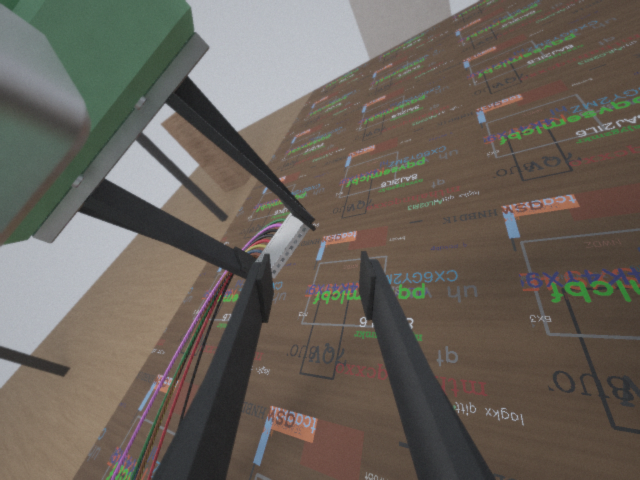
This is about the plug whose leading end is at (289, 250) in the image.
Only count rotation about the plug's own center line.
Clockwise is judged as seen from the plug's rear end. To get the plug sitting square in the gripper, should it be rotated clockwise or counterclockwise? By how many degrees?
Clockwise, 1°
